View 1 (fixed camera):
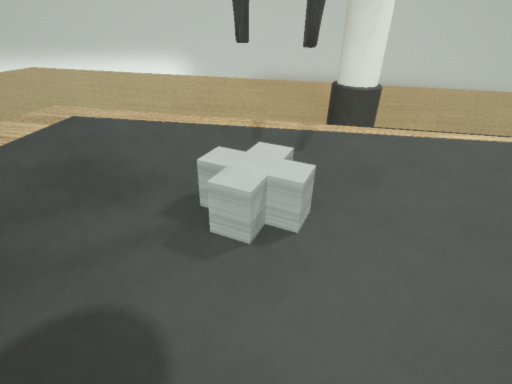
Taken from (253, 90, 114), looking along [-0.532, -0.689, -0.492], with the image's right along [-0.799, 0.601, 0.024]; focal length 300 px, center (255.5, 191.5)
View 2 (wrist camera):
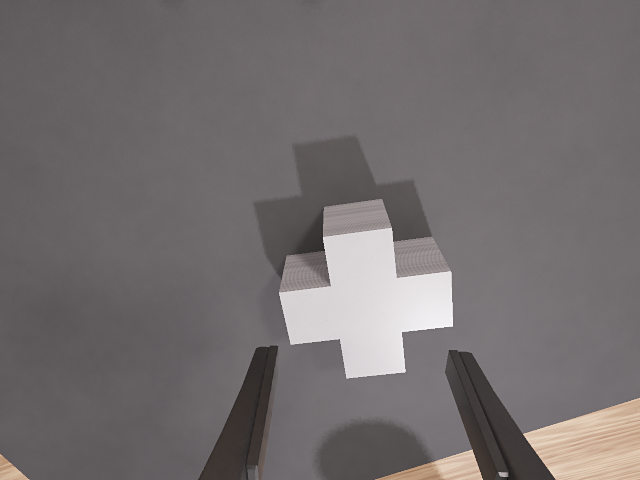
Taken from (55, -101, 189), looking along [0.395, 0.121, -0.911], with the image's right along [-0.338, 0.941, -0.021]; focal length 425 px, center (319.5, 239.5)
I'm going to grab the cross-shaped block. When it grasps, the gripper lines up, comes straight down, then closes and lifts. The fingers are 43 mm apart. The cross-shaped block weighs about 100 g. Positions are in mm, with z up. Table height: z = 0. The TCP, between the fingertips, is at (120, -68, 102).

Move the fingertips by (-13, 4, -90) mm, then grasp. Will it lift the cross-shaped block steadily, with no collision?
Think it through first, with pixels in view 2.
Open fingertips: (319, 202) and (417, 204)
Their height above the table: 12 mm
Way in: clear.
The fingers overlap it by 23 mm from their tips.
They meet a corner or a slope.
That's too steep for friction to hold.
Answer: No.

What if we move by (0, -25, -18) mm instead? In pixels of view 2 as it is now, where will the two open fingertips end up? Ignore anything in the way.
(204, 290) and (352, 293)

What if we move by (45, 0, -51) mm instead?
(259, 355) and (365, 358)
